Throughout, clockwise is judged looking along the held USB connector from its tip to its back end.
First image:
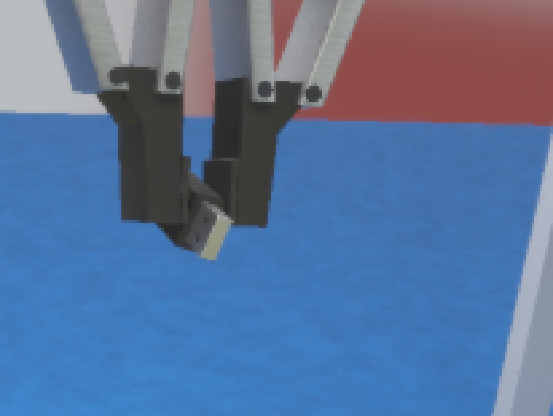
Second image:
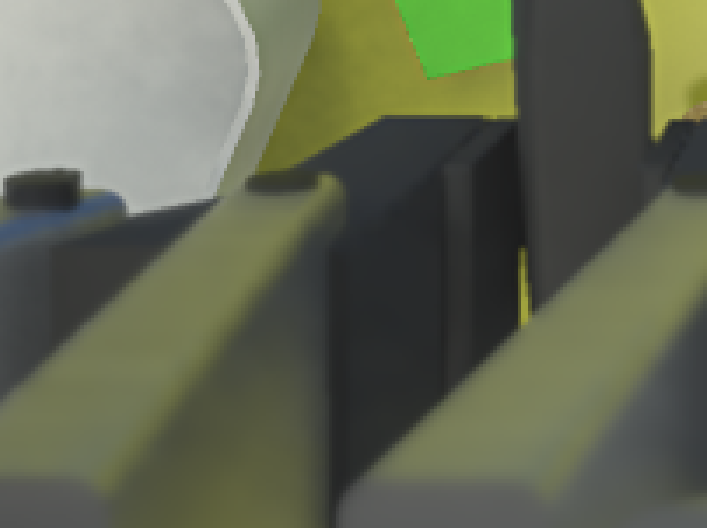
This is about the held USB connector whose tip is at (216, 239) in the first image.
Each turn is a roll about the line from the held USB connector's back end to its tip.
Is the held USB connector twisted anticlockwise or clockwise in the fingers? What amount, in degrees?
15.2° clockwise

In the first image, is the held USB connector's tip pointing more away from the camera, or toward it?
Toward
